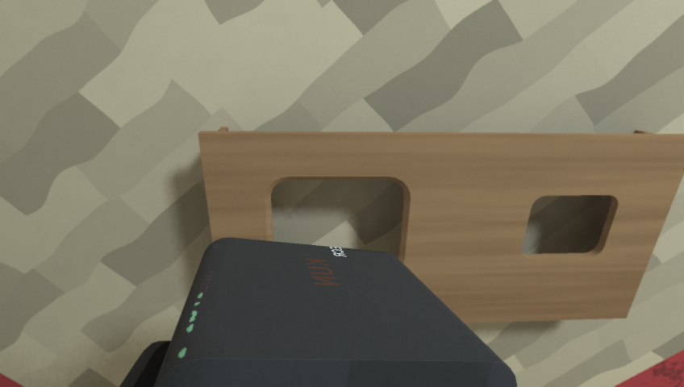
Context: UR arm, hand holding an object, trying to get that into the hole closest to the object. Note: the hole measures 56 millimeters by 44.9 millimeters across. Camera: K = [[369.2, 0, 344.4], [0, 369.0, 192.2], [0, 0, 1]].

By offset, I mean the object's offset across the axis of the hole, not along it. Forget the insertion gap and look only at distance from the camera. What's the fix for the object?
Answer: Move it away from the camera.

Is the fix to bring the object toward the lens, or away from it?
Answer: Away from the lens, 8.9 mm.

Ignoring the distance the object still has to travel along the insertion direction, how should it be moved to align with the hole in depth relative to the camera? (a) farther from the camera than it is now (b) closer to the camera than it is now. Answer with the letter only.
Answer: a

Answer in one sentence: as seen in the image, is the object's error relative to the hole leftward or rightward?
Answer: Its error is leftward.

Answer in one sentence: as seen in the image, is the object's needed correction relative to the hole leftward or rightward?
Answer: Its needed correction is rightward.

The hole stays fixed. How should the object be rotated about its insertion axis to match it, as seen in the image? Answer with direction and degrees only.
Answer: counterclockwise 11 degrees

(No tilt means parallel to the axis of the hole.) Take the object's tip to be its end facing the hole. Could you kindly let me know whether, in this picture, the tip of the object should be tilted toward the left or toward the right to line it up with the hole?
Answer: The tip should be tilted toward the right.

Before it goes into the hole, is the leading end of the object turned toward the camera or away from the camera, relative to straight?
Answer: away

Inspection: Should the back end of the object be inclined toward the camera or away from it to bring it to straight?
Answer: The back end should be inclined 11° away from the camera.

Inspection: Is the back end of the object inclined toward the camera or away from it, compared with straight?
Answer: The back end is inclined 11° toward the camera.
